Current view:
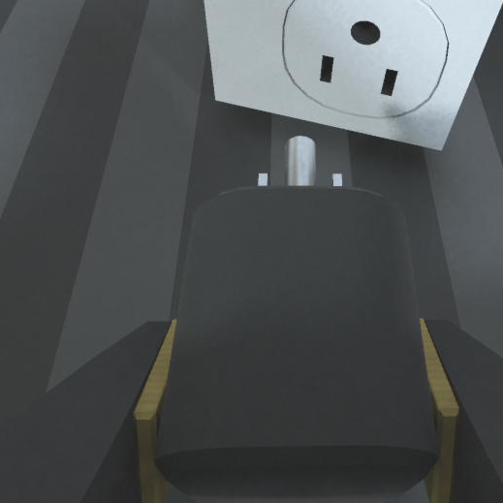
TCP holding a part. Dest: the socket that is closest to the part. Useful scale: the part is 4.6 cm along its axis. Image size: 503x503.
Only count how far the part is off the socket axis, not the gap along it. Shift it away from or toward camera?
Toward

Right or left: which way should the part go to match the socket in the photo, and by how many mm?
Right, 5.0 mm

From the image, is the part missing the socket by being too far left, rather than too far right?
Yes

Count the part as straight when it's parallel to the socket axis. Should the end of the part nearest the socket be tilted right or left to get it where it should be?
right

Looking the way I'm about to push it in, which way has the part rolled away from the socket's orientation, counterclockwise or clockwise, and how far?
Counterclockwise, 2°.
